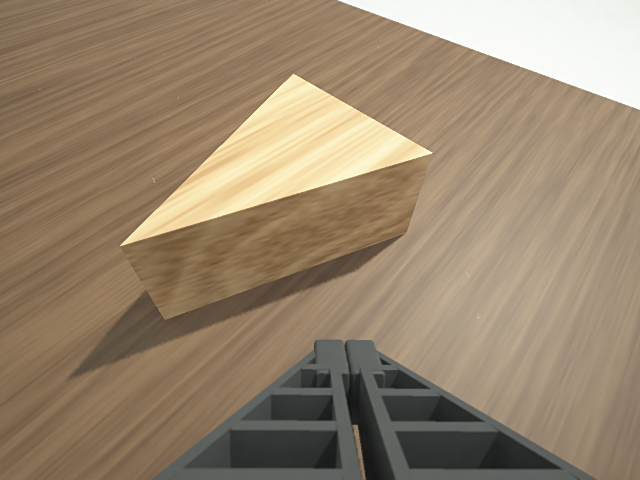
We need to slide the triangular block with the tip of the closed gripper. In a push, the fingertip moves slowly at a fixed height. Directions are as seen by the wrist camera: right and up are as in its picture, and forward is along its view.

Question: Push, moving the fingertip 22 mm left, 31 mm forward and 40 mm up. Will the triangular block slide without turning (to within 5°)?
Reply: No

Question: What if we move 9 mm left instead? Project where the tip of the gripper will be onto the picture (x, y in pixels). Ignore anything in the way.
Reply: [311, 362]
